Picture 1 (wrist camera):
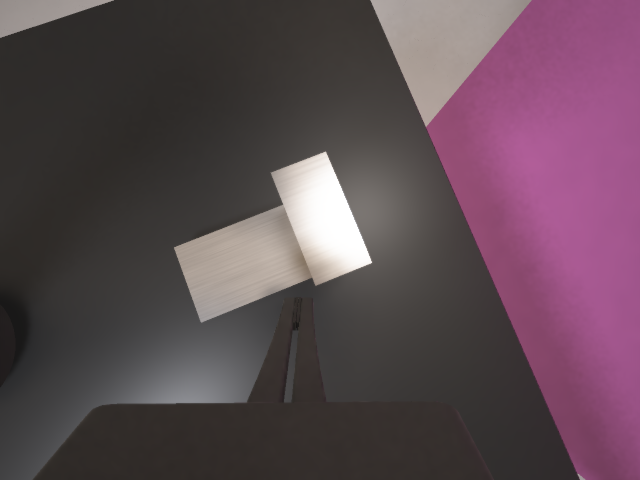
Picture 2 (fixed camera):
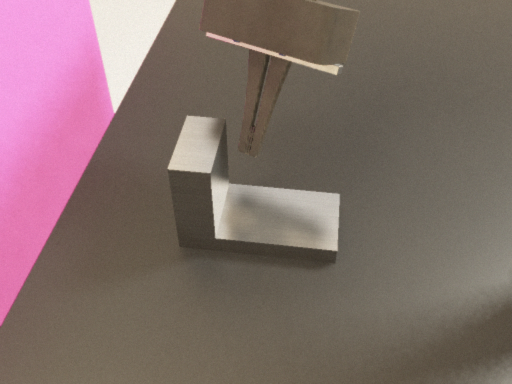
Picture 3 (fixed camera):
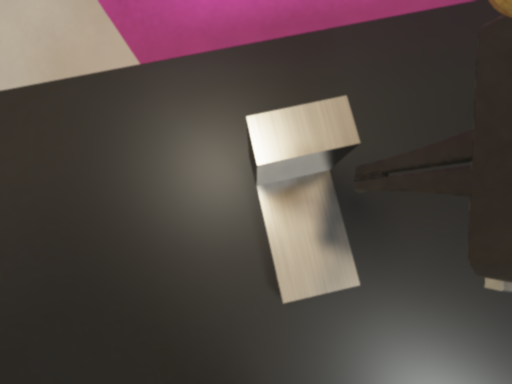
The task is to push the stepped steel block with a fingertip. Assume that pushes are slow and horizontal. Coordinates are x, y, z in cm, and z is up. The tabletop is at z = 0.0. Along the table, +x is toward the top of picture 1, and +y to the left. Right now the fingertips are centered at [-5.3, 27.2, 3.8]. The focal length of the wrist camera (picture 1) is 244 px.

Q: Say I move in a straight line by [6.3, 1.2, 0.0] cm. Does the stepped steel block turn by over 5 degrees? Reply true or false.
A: false

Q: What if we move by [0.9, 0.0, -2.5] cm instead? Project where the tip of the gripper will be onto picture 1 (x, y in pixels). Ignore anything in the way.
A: [301, 280]

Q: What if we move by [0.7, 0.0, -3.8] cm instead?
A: [302, 281]

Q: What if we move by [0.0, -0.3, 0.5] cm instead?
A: [302, 302]
